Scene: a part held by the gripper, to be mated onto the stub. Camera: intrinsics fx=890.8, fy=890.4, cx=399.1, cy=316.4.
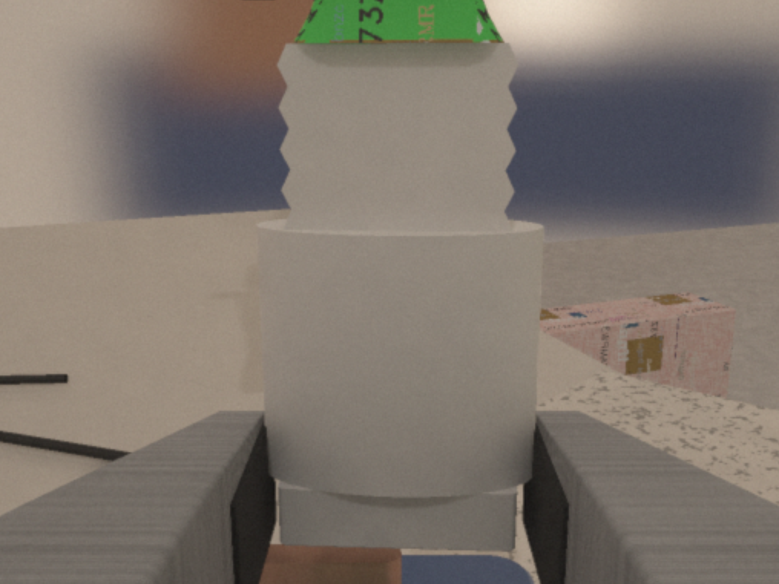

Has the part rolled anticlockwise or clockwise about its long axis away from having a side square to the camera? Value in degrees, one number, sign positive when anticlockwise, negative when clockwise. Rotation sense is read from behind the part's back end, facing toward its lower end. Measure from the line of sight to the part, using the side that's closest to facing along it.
-3.1
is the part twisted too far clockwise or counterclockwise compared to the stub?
clockwise
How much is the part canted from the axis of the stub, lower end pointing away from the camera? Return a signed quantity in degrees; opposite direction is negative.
-1.1
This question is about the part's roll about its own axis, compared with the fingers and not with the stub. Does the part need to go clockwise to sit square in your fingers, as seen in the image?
No
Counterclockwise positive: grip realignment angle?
+3.0°
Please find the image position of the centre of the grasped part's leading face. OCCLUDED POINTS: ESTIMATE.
(399, 525)
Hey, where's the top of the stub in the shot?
(318, 553)
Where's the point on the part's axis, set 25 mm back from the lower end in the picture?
(399, 356)
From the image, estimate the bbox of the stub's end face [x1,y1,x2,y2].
[234, 543, 400, 563]
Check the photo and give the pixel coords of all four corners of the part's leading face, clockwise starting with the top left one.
(295, 500), (509, 506), (515, 552), (278, 546)
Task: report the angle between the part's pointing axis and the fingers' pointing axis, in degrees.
90.0
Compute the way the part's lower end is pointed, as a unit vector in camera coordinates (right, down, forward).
[0.00, 0.97, 0.26]
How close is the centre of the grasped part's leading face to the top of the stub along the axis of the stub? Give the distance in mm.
3.8 mm
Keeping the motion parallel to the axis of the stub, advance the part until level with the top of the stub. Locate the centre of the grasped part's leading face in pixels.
(399, 549)
